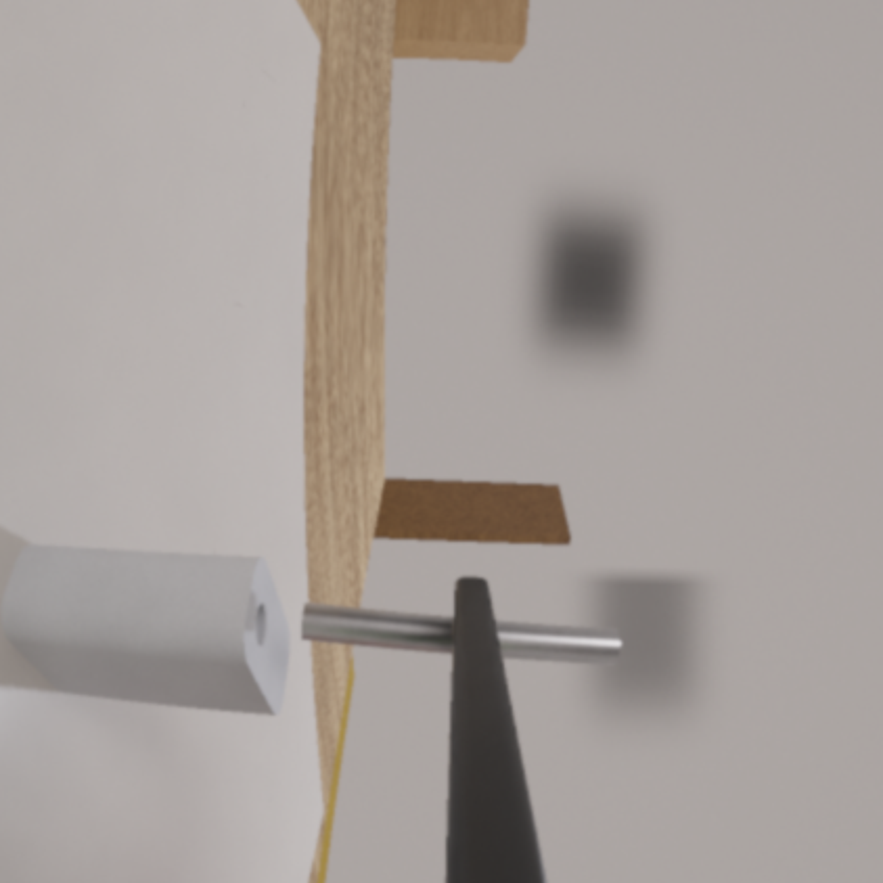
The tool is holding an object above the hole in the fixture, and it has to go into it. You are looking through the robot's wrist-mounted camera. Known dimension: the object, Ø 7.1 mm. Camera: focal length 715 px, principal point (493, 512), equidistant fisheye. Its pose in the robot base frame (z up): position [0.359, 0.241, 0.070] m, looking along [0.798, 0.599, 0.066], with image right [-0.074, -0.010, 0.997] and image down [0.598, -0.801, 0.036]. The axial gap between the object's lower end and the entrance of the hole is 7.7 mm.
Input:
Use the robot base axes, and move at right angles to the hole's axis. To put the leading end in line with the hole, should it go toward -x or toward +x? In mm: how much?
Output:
-x, 1 mm
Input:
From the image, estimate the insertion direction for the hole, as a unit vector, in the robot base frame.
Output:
[0.00, 0.00, -1.00]
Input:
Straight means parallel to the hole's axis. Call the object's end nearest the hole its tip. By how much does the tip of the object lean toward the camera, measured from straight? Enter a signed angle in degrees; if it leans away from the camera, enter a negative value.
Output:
5°
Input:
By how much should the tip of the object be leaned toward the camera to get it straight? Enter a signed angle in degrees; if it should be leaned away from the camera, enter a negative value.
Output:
-5°
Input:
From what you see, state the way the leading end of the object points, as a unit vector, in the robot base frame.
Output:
[-0.10, 0.01, -0.99]
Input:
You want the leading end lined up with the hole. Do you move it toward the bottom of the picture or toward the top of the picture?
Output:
Down
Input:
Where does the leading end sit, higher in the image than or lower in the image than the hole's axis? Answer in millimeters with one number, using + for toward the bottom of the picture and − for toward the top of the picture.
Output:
-1
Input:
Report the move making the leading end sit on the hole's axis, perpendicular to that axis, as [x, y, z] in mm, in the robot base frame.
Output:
[-0.7, -1.6, 0.0]
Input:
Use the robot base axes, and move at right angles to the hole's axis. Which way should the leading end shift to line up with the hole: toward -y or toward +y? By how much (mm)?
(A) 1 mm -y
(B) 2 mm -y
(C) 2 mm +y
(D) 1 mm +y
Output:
B
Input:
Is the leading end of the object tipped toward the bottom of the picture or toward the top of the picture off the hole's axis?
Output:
Up
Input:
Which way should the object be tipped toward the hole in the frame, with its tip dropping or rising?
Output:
dropping
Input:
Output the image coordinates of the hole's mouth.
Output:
(261, 624)
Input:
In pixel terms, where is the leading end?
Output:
(303, 621)
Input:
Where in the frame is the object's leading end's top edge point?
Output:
(305, 602)
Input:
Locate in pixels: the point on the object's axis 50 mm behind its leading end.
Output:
(567, 644)
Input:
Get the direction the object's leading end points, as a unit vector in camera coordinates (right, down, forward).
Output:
[-0.98, -0.10, -0.14]
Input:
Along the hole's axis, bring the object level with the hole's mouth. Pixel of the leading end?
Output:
(263, 618)
